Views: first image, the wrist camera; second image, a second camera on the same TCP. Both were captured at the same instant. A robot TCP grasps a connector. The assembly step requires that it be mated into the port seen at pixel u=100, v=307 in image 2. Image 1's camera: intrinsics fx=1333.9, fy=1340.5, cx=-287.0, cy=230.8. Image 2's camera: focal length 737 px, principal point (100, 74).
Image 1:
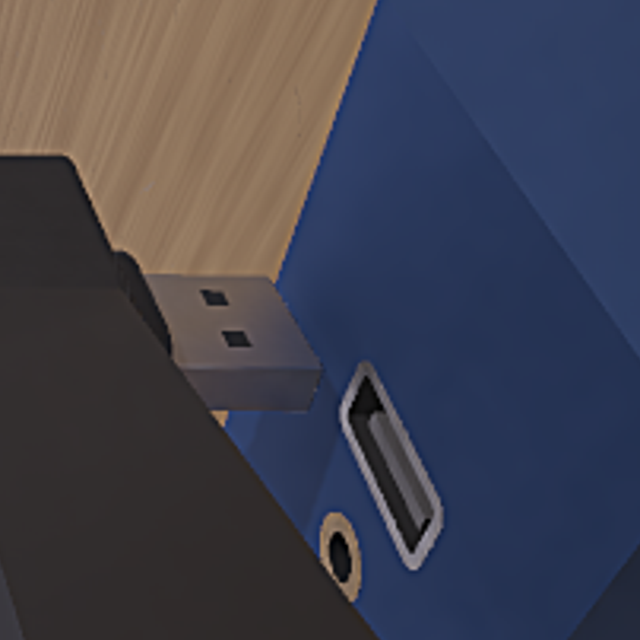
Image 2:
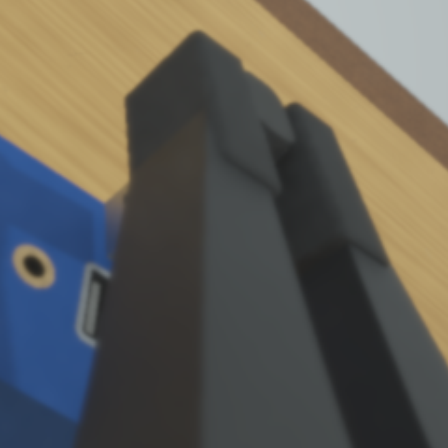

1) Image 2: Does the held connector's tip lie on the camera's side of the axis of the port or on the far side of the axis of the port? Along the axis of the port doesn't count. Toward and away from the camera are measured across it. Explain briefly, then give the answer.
Image 2: tip at (115, 235), port at (100, 307)
Image 1: tip at (289, 341), port at (388, 461)
Let g be the gap along the axis, d the offset away from image 2's camera, and s the offset downward in image 2
s ≈ -6.4 mm
In image 2 it looks 8.8 mm out along the axis: 0.78 g + 0.62 d + 0.02 s = 8.8
In image 1 it looks -9.6 mm across the axis (down is positive): -0.98 d - 0.18 s = -9.6
Solving: g = 2.7 mm, d = 11.0 mm
So: Far side
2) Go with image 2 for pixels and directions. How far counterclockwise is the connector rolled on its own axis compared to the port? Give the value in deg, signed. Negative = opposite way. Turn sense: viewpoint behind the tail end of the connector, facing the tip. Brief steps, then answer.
Across its tip, its midline runs from (104, 229) to (126, 241)
Matched to the port, that would run from (104, 227) to (126, 243)
So it's rolled about 8° counterclockwise
So: 8
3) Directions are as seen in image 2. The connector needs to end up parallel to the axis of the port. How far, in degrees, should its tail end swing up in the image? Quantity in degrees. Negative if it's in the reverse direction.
2
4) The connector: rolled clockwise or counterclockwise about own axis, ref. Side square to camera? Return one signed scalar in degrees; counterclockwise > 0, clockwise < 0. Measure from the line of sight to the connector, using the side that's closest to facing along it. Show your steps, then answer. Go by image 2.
Across its tip, its midline runs from (104, 229) to (126, 241)
Square to the camera, that would run from (106, 224) to (124, 246)
So it's rolled about 35° counterclockwise
So: 35
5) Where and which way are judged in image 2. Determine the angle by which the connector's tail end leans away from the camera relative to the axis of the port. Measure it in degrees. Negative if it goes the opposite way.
1
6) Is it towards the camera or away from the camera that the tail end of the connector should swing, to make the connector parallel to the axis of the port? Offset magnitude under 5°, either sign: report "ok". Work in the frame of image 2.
ok
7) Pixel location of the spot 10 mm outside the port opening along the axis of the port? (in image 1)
(249, 465)
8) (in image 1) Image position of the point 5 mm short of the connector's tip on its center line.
(227, 340)
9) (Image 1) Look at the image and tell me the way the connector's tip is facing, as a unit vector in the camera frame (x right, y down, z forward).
[1.00, 0.01, 0.02]
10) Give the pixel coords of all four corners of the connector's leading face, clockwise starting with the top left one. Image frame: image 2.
(103, 202), (124, 214), (127, 270), (105, 258)
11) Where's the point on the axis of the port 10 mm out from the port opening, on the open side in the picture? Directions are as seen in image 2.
(143, 269)
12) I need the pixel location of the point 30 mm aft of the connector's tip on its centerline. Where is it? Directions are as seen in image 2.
(251, 119)
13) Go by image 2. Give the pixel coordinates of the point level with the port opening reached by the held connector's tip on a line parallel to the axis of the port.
(104, 245)
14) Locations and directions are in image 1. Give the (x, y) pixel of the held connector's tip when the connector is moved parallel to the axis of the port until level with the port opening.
(324, 340)
